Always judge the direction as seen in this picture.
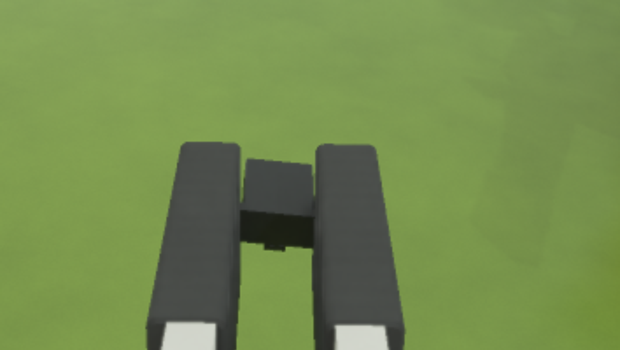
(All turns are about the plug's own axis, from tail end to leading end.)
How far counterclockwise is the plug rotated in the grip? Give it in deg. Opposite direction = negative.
-5
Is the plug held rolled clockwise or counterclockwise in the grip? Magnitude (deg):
Clockwise, 5 deg
